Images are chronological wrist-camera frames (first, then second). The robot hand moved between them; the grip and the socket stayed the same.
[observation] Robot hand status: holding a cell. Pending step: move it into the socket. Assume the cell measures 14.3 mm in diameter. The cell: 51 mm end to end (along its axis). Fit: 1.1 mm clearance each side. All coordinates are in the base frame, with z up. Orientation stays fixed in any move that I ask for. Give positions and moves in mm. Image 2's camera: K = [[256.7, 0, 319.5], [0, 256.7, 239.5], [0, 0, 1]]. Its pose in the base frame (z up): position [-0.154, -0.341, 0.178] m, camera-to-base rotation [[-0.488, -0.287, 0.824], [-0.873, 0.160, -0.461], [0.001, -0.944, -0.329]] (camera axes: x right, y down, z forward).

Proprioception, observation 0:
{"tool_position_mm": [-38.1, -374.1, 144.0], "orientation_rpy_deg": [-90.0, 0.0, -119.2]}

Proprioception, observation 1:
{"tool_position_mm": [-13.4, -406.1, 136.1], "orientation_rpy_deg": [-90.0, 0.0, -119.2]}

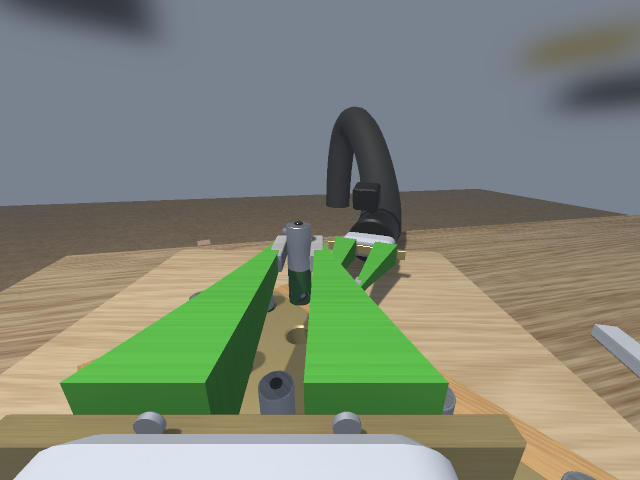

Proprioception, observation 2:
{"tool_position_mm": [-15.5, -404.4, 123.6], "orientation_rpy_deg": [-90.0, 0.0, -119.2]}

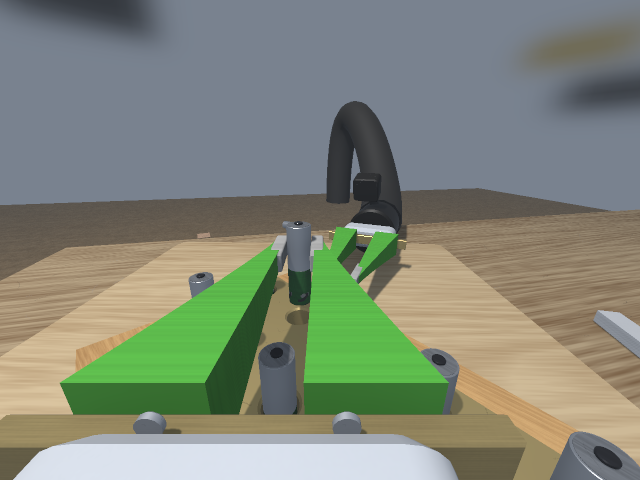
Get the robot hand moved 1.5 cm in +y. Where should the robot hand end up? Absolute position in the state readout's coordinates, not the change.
[-15.5, -389.4, 123.6]
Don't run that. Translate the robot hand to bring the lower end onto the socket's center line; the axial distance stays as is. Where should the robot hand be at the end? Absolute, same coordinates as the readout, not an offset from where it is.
[-15.1, -403.4, 123.6]
